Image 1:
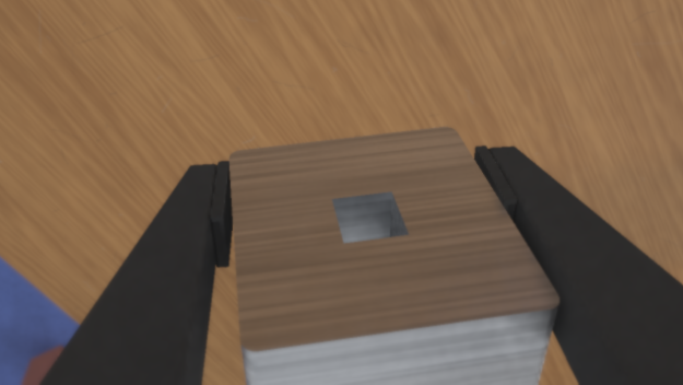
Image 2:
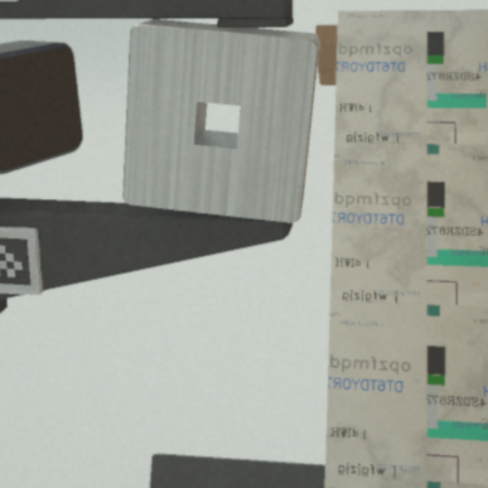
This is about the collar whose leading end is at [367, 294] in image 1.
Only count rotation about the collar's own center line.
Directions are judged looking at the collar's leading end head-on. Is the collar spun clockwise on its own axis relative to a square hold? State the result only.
yes
